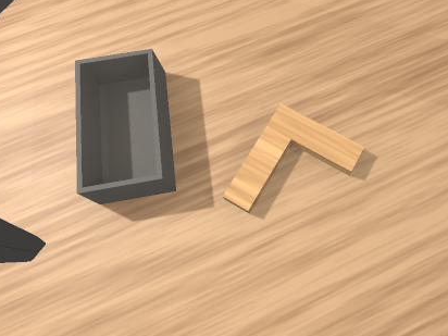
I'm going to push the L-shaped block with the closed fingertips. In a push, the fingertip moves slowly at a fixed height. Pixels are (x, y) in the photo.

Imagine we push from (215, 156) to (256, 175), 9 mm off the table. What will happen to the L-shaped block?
It slides, and turns counterclockwise by about 10° (seen from above).

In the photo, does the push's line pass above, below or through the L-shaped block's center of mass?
Below it

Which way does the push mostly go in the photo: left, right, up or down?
right
